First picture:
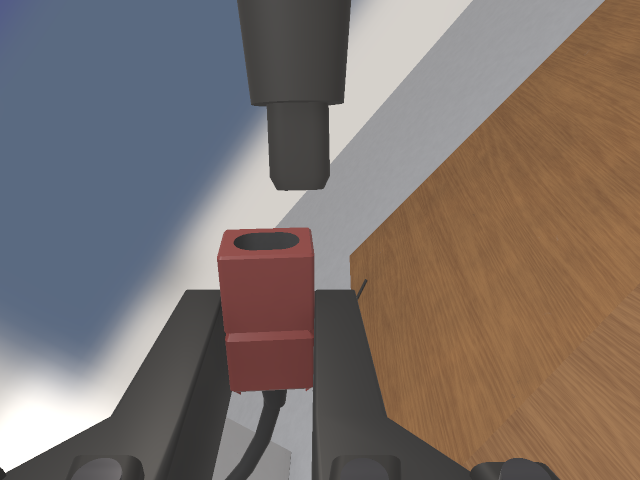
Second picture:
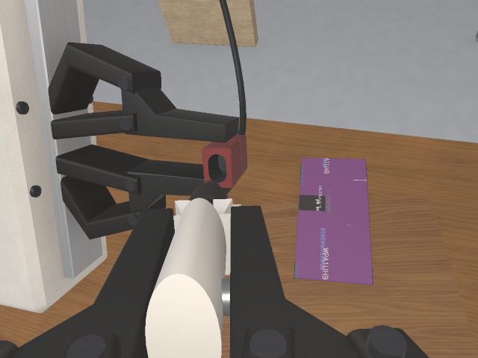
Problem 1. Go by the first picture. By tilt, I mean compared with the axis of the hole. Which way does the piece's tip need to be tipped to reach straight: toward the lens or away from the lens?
Away from the lens, by 14°.

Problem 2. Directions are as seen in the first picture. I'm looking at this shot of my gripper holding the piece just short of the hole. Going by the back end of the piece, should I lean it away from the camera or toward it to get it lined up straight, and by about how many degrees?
Toward the camera, 14°

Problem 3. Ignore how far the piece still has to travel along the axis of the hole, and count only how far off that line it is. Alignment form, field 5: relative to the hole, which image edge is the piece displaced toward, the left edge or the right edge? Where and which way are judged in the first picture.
Right edge
